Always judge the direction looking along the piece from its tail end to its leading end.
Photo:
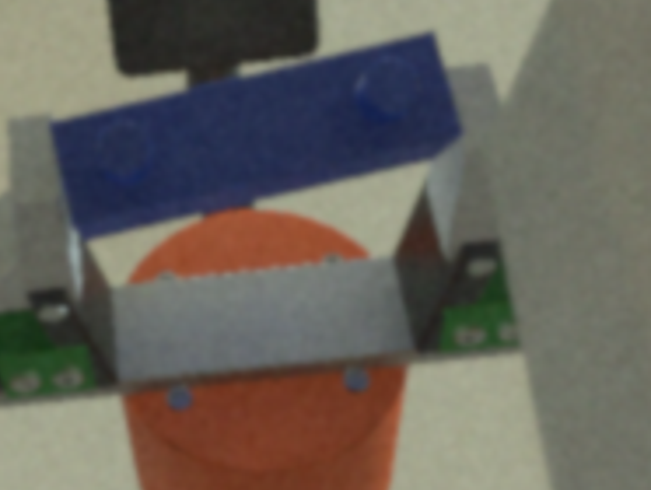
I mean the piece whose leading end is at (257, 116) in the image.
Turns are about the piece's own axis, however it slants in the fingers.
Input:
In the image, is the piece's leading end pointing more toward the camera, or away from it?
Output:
toward
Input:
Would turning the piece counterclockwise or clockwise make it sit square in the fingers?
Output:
counterclockwise
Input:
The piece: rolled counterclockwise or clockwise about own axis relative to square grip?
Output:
clockwise
